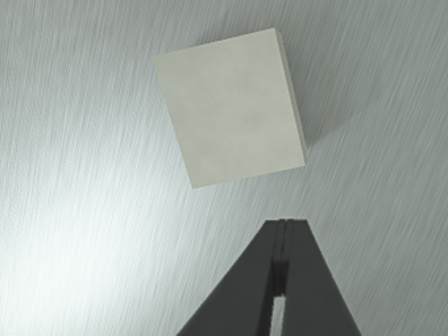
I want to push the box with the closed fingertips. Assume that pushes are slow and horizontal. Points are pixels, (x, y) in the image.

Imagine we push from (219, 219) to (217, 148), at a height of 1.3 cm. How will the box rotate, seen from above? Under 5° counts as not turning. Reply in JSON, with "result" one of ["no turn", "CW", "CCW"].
{"result": "CW"}
